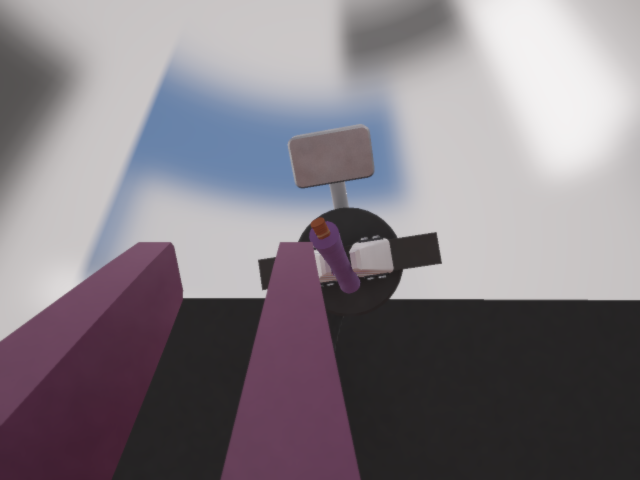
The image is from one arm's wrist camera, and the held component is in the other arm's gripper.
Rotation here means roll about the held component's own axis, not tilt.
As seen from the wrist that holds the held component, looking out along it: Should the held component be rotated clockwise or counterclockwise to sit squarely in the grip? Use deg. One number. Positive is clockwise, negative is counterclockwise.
-17
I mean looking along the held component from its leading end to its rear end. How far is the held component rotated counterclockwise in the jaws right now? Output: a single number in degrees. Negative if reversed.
+17
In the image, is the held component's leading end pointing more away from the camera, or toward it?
Toward
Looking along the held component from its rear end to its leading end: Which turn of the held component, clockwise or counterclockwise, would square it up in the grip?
Counterclockwise
